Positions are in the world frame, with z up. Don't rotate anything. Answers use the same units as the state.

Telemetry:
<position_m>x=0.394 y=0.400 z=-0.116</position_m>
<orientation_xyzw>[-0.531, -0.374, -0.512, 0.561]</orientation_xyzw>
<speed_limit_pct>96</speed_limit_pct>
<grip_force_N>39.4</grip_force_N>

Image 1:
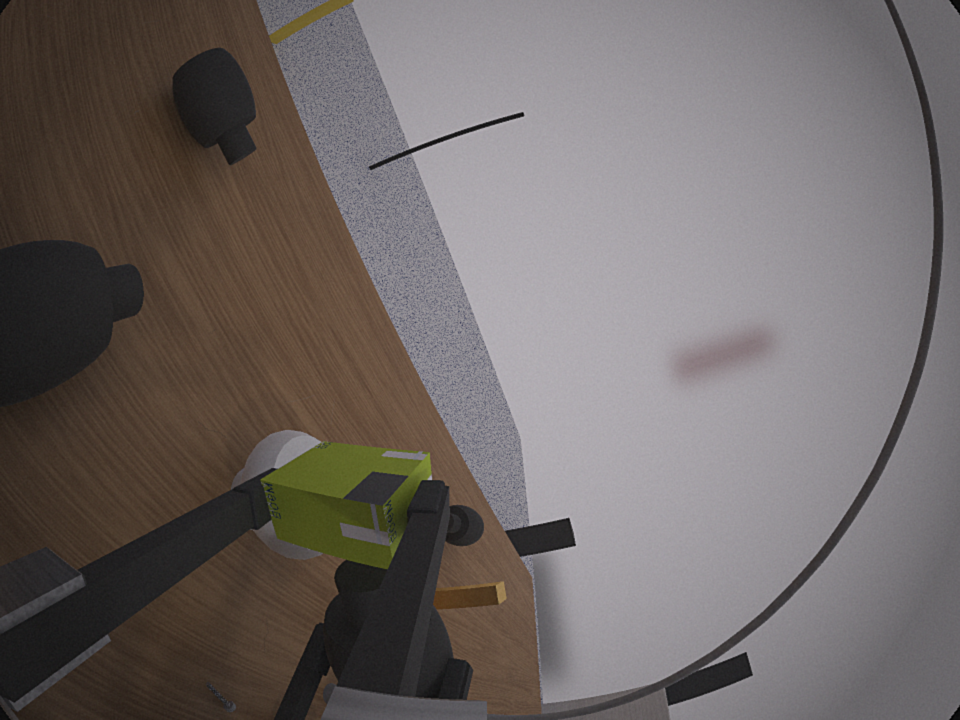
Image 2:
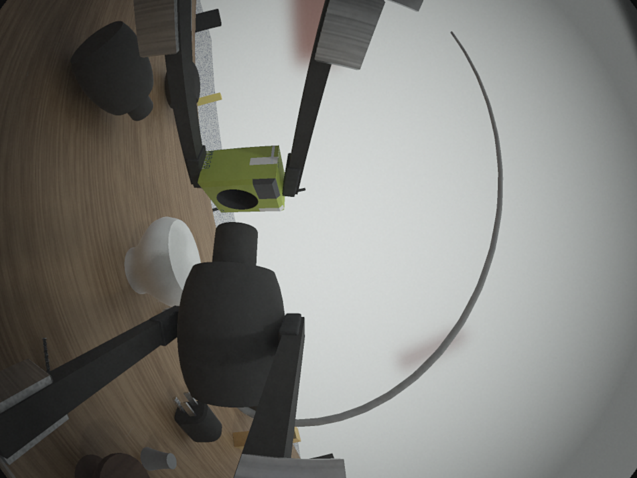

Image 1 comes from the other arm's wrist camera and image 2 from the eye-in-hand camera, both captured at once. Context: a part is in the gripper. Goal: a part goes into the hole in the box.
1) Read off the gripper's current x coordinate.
0.394 m
